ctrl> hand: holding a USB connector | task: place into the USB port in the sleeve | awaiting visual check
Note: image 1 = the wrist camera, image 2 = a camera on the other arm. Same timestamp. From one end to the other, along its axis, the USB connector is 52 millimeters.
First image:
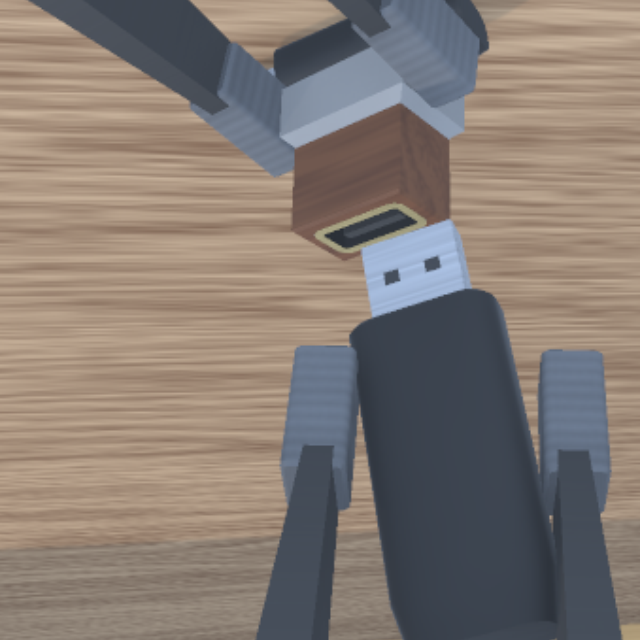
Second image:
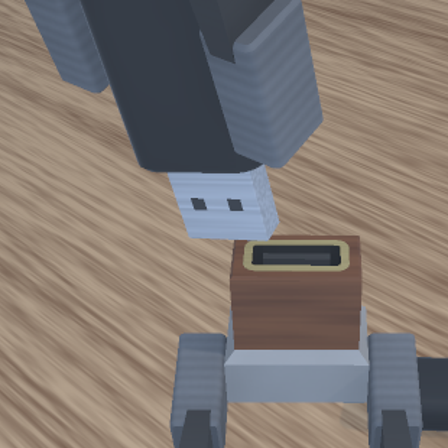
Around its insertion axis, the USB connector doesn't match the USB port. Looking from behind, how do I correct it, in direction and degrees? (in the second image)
Counter-clockwise by 19°

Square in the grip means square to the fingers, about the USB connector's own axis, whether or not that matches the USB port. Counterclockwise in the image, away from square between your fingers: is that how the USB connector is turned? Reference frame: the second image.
Yes

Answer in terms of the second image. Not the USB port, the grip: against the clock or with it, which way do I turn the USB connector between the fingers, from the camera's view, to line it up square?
with

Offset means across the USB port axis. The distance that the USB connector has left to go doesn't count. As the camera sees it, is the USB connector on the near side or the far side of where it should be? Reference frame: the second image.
the near side

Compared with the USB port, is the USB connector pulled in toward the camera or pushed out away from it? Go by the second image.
Pulled in

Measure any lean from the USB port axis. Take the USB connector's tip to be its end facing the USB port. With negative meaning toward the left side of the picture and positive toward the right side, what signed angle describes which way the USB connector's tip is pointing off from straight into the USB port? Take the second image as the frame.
+11°

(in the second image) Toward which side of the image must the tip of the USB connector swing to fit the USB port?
Left

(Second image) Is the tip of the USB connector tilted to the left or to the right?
The tip is tilted to the right.

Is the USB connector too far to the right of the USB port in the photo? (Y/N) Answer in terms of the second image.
N

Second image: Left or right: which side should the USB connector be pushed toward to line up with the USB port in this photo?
right
